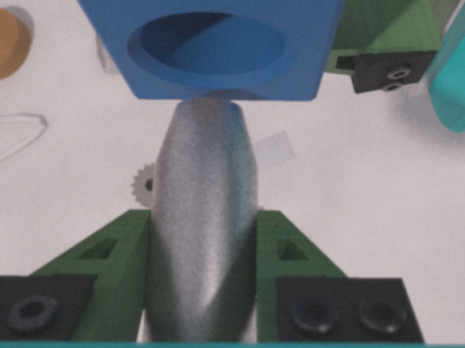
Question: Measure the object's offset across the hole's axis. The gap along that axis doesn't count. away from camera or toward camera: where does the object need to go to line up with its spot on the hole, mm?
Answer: toward camera, 15.6 mm

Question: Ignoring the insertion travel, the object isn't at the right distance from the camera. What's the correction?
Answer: Bring it closer to the camera.

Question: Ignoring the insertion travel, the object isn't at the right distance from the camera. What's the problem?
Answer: It's too far from the camera.
